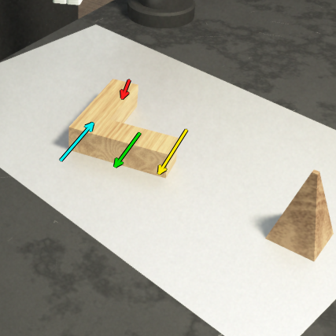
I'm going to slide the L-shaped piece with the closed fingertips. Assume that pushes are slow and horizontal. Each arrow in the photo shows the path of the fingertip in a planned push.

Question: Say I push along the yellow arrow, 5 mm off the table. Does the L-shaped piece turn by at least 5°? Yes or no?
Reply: Yes

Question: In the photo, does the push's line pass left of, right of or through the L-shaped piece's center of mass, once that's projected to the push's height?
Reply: Right of it

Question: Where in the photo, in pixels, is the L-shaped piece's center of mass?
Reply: (117, 128)

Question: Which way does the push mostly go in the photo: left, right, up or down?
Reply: down

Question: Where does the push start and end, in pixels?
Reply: From (186, 130) to (159, 172)
